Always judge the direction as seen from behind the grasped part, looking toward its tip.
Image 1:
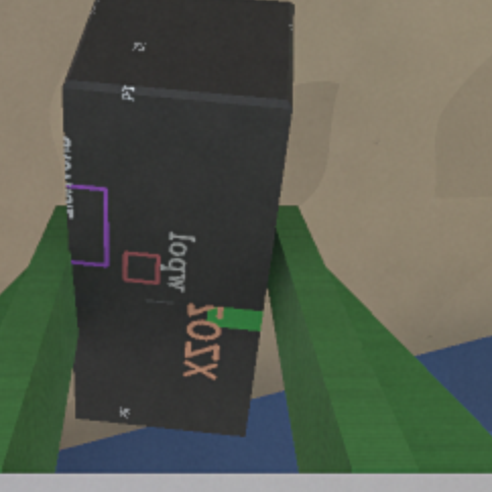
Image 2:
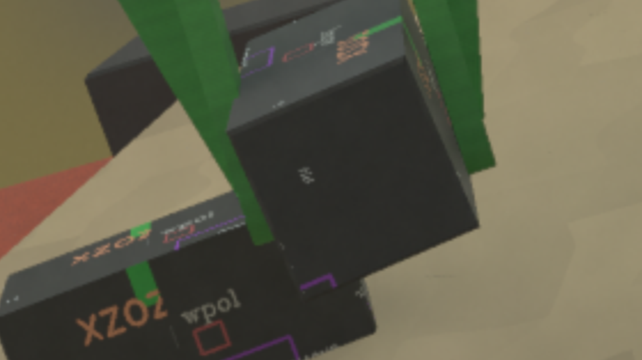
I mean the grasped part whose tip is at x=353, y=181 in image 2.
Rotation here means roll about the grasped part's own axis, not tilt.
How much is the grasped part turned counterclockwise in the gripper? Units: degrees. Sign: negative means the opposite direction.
-5.8
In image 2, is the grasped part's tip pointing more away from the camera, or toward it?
toward
